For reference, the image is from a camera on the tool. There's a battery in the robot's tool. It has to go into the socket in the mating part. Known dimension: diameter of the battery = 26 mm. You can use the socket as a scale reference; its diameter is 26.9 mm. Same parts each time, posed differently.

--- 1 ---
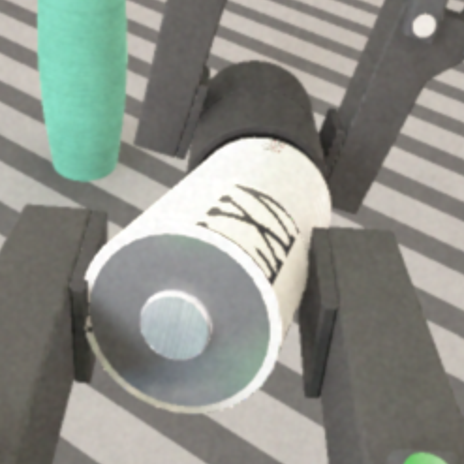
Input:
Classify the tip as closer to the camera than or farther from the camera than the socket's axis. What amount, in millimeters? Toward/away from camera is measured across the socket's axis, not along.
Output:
Closer, 5 mm
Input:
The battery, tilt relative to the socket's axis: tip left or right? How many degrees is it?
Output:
Right, 12.7 degrees
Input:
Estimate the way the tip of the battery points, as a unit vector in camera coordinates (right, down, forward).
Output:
[0.24, -0.31, 0.92]

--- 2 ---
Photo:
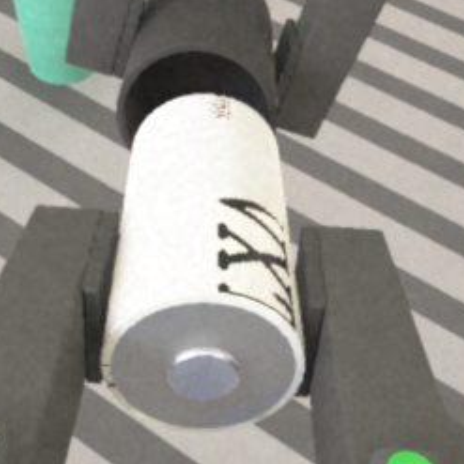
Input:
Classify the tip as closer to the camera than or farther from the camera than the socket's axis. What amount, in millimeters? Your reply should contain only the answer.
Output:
Farther, 4 mm
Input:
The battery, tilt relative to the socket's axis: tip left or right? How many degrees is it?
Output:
Left, 2.3 degrees
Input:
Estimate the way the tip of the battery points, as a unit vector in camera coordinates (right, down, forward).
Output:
[-0.02, -0.61, 0.79]

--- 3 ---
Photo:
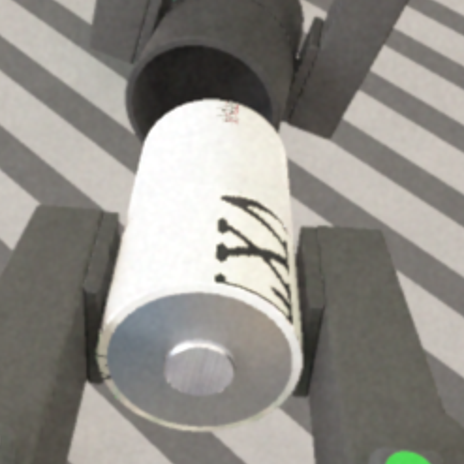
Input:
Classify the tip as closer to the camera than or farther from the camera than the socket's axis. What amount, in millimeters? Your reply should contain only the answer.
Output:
Farther, 4 mm
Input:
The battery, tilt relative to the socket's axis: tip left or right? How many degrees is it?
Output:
Left, 7.3 degrees
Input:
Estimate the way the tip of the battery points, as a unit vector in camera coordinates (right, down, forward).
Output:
[0.02, -0.57, 0.82]
